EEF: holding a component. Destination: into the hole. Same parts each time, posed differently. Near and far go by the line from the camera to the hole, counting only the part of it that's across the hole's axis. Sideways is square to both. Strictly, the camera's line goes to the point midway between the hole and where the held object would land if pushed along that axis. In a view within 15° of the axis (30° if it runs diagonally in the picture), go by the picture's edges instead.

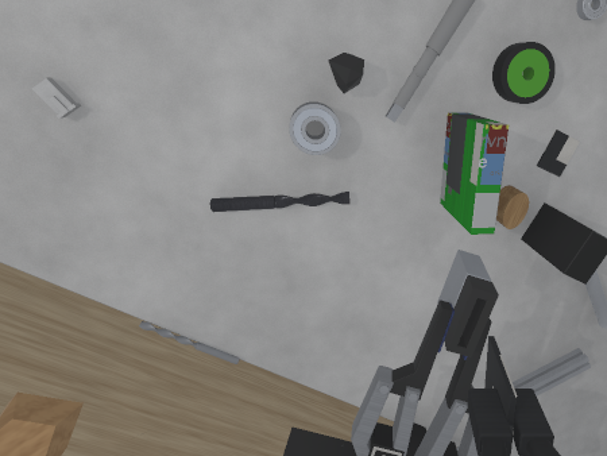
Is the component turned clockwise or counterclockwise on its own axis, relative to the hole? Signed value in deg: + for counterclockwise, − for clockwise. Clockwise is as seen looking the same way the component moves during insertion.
17.8
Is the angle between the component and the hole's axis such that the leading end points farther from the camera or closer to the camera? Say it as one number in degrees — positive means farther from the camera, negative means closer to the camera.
0.4
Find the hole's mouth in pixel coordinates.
[472, 324]

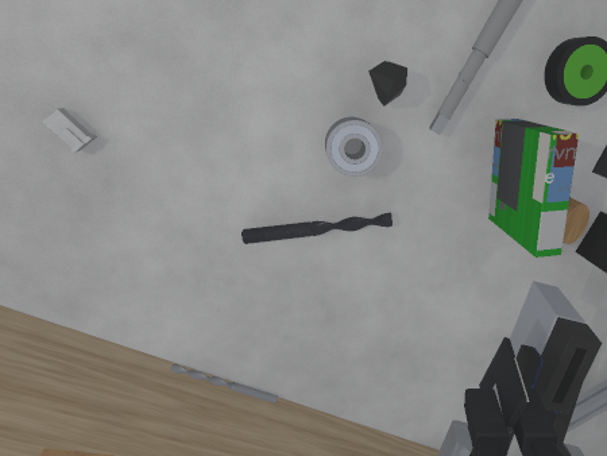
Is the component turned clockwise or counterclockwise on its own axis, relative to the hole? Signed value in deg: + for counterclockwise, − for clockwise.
-4.6
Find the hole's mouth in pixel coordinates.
[569, 377]

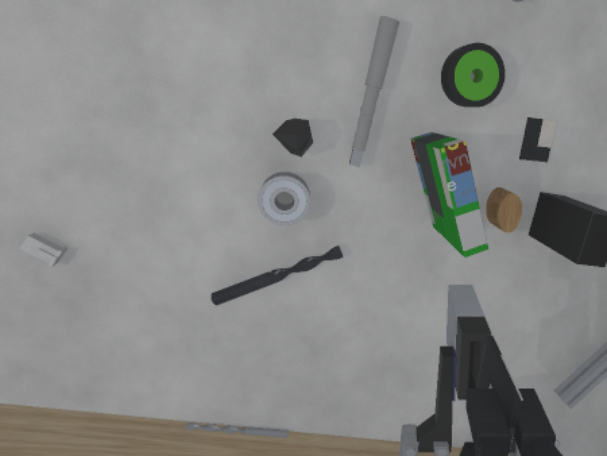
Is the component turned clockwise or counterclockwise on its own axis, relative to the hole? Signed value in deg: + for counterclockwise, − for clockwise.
-5.5
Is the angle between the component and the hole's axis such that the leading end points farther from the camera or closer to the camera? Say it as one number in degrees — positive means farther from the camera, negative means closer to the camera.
-4.5
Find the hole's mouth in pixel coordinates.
[474, 368]

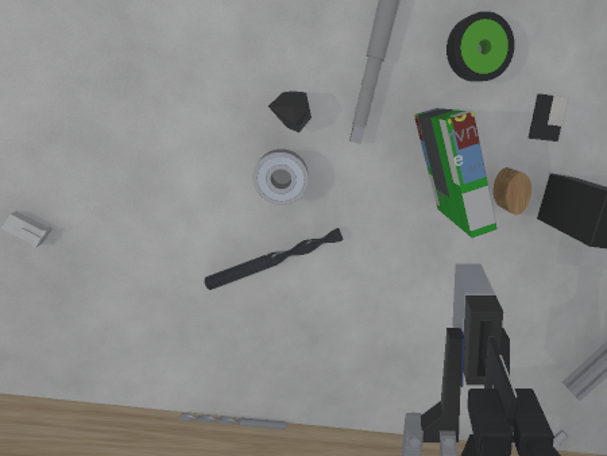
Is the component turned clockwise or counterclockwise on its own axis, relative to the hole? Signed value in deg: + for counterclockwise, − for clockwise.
0.0
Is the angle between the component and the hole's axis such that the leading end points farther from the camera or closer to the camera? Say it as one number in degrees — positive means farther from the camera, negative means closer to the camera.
0.0
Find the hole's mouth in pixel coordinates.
[484, 350]

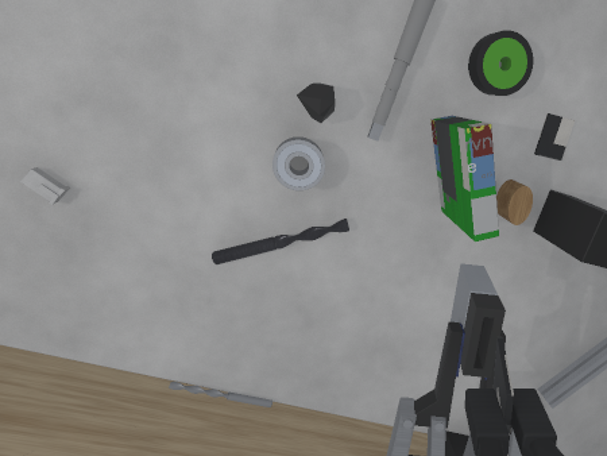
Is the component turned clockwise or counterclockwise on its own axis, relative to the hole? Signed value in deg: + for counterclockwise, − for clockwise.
6.7
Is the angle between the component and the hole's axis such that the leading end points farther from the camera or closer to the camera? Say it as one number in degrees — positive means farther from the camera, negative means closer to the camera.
3.9
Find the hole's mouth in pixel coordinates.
[483, 344]

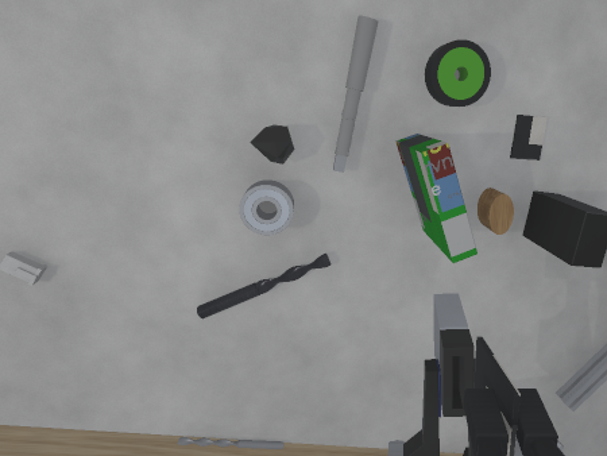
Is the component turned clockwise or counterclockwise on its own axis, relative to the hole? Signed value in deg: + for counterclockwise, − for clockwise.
-2.0
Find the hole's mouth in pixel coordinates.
[458, 383]
